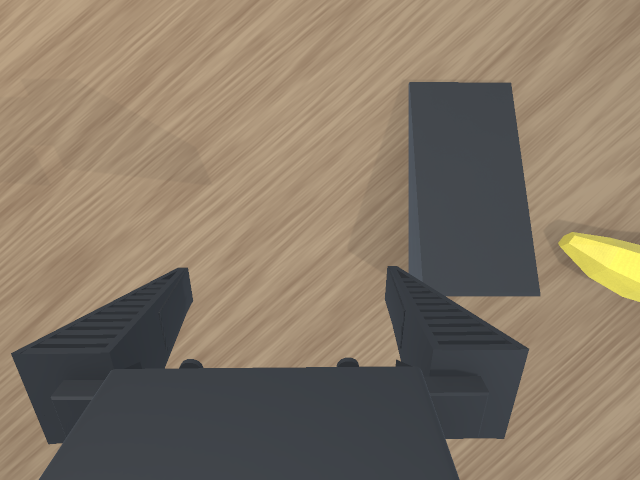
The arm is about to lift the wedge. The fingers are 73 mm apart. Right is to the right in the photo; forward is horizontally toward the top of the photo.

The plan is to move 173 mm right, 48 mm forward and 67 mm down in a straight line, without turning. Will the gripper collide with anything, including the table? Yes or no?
Yes
